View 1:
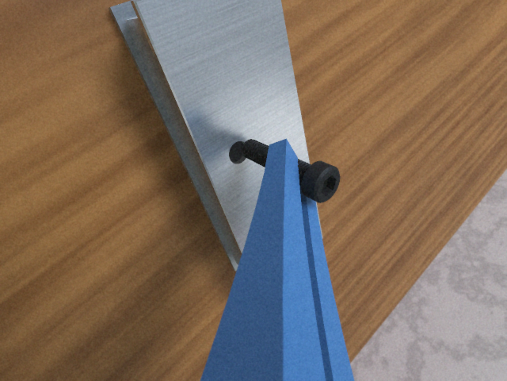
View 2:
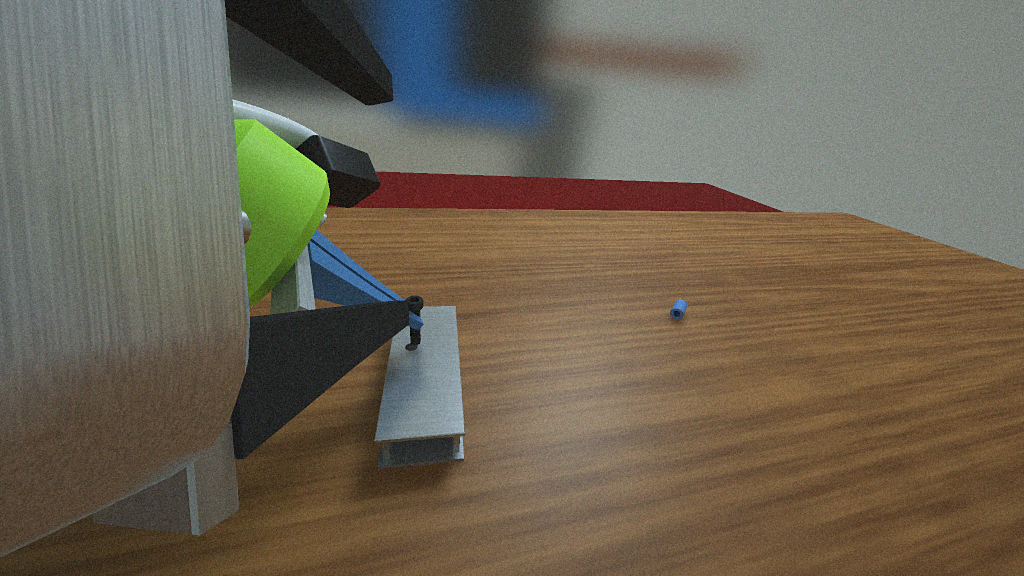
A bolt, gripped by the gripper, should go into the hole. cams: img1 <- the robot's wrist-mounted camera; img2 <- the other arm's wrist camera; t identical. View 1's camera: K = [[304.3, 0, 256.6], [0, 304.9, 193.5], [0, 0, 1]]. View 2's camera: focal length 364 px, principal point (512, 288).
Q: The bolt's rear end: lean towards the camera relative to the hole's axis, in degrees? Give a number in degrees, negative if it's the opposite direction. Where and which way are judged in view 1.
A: -3
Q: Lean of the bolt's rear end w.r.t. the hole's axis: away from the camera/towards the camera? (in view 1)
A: away
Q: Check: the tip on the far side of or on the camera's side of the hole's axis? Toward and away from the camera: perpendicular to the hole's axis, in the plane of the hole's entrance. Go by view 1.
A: far side
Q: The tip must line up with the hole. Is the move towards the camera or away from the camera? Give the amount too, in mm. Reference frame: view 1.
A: 0.9 mm towards
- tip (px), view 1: (249, 148)
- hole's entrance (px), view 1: (238, 152)
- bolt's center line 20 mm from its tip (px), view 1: (297, 170)
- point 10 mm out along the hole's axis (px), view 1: (258, 162)
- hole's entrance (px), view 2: (411, 346)
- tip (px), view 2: (415, 342)
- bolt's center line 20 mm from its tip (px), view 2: (414, 314)
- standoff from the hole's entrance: 2.6 mm
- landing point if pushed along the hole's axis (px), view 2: (415, 345)
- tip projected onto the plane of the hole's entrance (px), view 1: (244, 146)
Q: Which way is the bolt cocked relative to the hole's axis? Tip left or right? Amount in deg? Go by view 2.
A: 1° left
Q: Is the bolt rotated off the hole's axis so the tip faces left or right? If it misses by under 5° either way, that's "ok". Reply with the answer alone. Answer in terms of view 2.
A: ok
